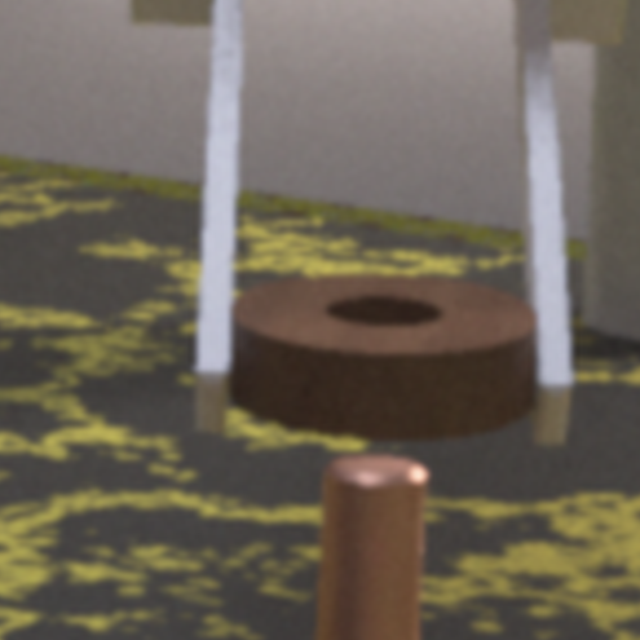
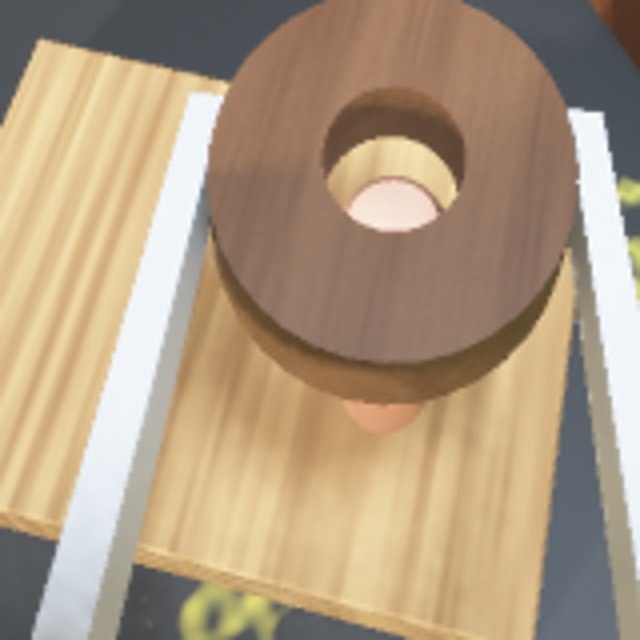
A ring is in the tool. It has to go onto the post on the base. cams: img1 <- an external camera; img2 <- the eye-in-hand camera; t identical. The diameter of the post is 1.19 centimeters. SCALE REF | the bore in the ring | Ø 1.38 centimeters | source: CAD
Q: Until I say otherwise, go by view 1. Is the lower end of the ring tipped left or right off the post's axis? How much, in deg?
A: right, 1 degree
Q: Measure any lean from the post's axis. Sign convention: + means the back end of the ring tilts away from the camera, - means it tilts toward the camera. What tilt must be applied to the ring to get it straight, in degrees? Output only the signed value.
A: +6
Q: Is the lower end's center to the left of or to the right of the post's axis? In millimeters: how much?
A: 0 mm
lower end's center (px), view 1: (381, 397)
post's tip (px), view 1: (375, 465)
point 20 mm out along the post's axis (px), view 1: (383, 294)
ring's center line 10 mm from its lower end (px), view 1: (384, 314)
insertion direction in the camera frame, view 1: [-0.05, 0.99, 0.15]
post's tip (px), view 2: (392, 231)
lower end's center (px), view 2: (390, 204)
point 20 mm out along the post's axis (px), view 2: (396, 159)
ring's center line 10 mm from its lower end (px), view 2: (394, 157)
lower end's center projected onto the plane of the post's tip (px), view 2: (389, 231)
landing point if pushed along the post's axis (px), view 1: (378, 465)
